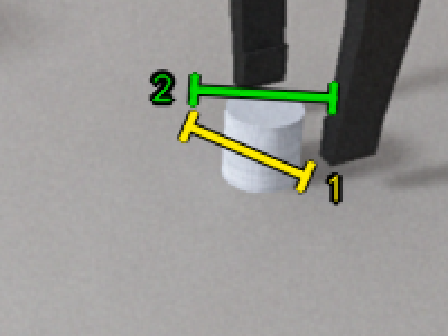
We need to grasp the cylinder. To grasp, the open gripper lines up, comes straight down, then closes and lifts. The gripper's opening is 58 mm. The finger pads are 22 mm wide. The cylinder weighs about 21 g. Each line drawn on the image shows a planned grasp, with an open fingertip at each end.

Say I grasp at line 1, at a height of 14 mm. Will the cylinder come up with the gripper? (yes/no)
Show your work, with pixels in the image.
Open fingertips: (188, 126) and (305, 176)
Way in: clear.
The fingers overlap it by 16 mm from their tips.
Width at the pads: 30 mm
Once gripped, the pads press on it head-on.
Weight: about 21 g
Center of mass: (262, 140), 8 mm horizontally from the middle of where it's gripped
The pads can hold that.
Answer: yes
